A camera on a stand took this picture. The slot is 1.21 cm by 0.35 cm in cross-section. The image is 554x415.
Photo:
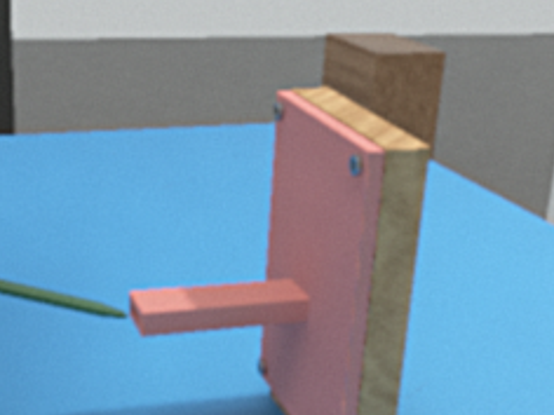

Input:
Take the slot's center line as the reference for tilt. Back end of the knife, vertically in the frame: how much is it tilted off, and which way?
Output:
17°, up
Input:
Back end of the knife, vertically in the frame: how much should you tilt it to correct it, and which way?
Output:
17°, down
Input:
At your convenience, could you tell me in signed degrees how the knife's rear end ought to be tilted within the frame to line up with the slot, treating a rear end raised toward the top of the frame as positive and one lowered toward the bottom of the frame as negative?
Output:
-17°
